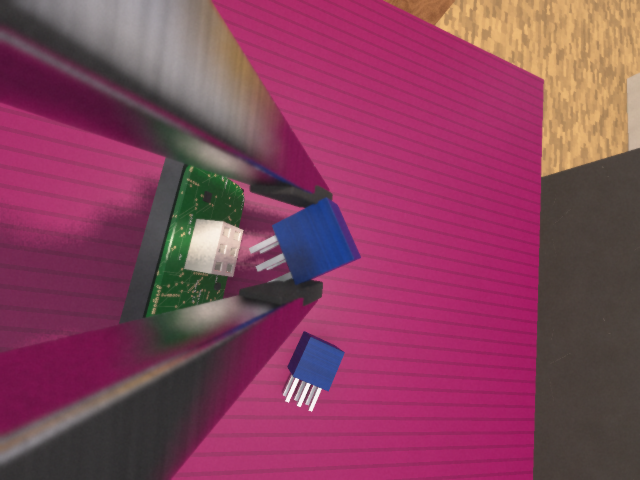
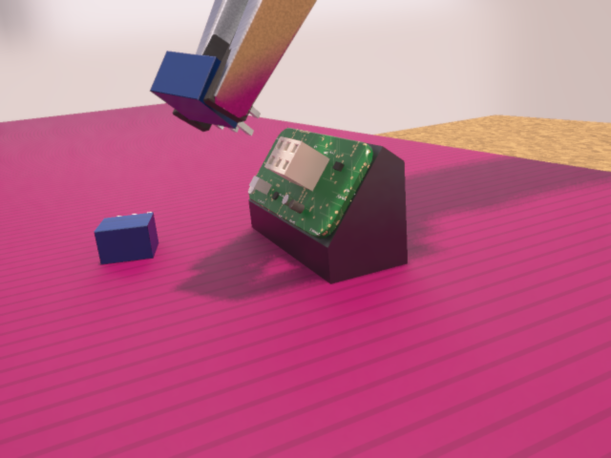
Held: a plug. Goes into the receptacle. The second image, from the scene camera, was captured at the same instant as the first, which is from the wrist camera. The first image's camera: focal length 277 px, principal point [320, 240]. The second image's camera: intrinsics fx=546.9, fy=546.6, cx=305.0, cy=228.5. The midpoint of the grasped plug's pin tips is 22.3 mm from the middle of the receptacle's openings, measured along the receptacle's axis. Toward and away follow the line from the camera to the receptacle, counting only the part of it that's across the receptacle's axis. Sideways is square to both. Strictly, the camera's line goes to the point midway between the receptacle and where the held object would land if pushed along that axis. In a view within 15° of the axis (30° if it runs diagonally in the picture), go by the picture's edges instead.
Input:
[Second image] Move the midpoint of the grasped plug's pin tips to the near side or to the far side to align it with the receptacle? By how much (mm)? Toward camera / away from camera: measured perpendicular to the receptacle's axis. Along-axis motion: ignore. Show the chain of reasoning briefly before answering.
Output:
The second image: leading end at [239, 121], receptacle at [282, 154]
The first image: leading end at [262, 268], receptacle at [228, 250]
Let g be the gap along the axis, d the offset away from the second image's camera, and s the offset downward in the second image
s ≈ -2.8 mm
In the second image it looks 22.9 mm out along the axis: 0.92 g + 0.38 d = 22.9
In the first image it looks 5.3 mm across the axis (down is positive): 0.98 d + 0.18 s = 5.3
Solving: g = 22.4 mm, d = 5.9 mm
Answer: 5.9 mm to the near side

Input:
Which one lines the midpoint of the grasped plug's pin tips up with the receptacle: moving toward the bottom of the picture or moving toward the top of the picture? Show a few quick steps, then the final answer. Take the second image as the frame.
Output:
Leading end at [239, 121], receptacle at [282, 154]
Gap along the axis ≈ 22.3 mm
Pushed straight in, it lands at [281, 146]
Its miss has a component of 6.5 px toward the top of the picture
Scale that way ≈ 2.28 px/mm
Offset = 6.5 / 2.28 = 2.9 mm
Answer: Down

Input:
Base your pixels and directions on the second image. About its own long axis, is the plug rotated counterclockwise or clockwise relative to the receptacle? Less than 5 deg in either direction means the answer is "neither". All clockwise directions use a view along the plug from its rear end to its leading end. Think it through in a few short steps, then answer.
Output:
Across its leading end, its midline runs from [234, 132] to [243, 110]
Matched to the receptacle, that would run from [233, 131] to [245, 110]
So it's rolled about 11° counterclockwise
Answer: Counterclockwise

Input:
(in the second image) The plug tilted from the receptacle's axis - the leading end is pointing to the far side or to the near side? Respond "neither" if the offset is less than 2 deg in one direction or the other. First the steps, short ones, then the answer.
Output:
If it were straight, the plug would be seen about 73° from end-on
It's seen about 43° from end-on
Its rear end leans 73 - 43 = 30° to the near side, so its leading end points to the far side
Answer: Far side

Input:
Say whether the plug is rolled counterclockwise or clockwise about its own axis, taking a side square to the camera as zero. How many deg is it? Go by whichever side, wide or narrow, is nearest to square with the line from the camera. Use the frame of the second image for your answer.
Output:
21 deg counterclockwise
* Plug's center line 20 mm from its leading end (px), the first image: [303, 249]
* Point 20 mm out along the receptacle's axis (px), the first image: [265, 255]
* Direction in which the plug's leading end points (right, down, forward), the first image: [-0.87, 0.41, 0.26]
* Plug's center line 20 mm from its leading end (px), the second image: [212, 98]
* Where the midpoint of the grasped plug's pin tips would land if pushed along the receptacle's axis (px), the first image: [220, 261]
